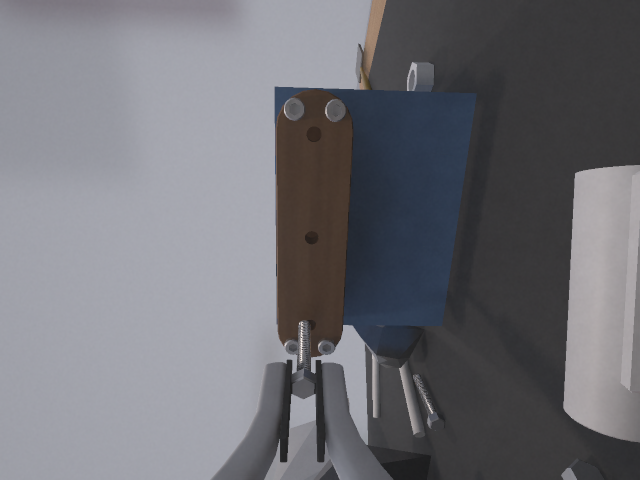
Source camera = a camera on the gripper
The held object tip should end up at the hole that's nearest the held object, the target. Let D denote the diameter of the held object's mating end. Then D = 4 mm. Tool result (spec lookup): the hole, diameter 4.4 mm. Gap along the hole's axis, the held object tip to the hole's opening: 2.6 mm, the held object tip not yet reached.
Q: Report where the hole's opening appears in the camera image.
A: x=309, y=325
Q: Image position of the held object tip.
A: x=304, y=324
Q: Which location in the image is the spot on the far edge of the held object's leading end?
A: x=304, y=330
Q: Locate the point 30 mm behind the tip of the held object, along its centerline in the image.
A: x=303, y=387
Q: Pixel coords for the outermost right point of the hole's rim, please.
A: x=316, y=325
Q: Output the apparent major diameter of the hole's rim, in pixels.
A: 13 px
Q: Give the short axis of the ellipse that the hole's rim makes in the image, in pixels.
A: 11 px
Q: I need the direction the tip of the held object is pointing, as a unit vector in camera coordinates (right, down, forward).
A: [-0.03, -0.31, 0.95]
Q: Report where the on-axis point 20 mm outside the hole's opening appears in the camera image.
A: x=310, y=362
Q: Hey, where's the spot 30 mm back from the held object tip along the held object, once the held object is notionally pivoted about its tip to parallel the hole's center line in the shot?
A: x=303, y=387
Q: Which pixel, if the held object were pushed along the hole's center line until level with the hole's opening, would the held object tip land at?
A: x=304, y=320
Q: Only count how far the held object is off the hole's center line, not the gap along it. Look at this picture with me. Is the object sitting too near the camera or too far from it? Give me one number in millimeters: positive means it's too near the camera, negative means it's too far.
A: +1.7 mm
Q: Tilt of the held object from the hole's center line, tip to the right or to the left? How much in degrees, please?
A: 0 degrees
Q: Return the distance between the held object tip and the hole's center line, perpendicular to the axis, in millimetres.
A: 2.5 mm
